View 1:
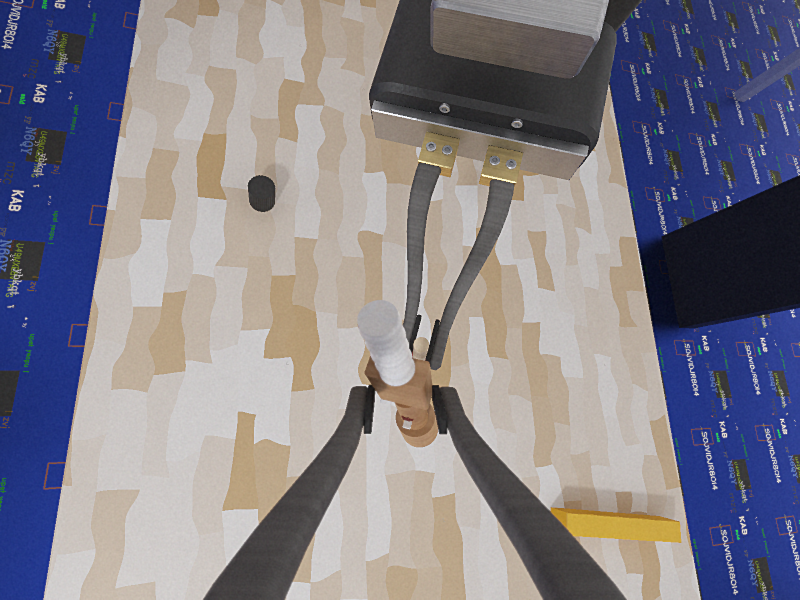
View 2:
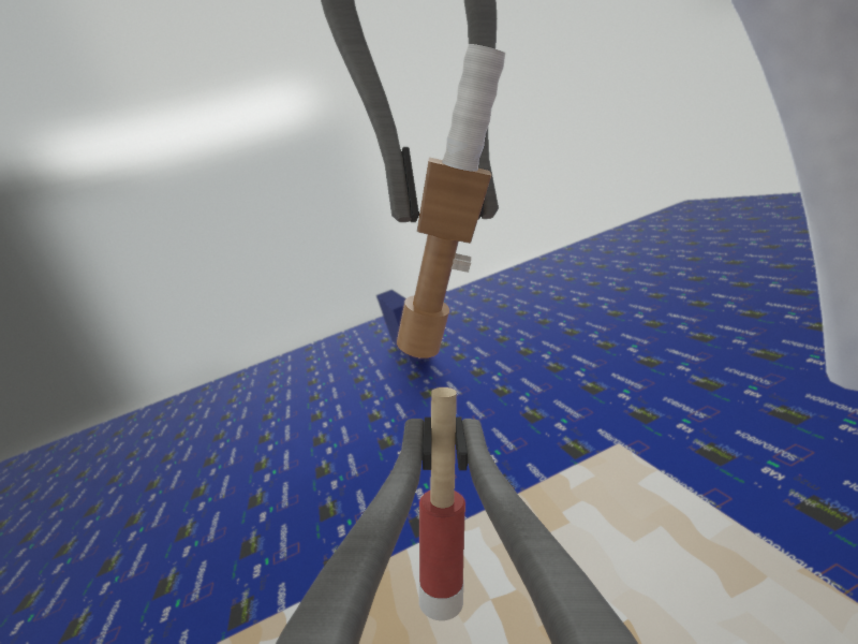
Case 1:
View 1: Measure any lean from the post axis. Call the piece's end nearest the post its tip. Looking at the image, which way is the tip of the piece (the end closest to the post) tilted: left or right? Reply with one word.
right
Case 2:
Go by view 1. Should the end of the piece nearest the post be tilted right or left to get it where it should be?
left
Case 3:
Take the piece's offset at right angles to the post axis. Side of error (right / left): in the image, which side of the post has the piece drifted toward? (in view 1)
Left
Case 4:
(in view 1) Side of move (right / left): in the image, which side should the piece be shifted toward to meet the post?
Right
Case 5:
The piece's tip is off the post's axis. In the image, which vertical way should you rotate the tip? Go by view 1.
Up
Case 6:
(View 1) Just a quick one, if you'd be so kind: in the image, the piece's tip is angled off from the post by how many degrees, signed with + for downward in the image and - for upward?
+16.6°
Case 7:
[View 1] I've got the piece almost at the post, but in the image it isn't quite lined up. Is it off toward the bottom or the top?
bottom
